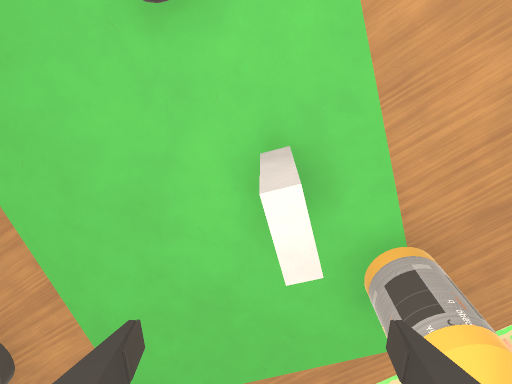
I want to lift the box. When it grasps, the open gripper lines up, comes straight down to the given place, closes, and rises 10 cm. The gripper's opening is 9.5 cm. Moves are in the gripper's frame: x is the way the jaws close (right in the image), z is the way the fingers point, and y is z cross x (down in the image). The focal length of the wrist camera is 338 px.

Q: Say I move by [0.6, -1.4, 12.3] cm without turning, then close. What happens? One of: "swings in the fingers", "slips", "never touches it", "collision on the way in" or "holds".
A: holds
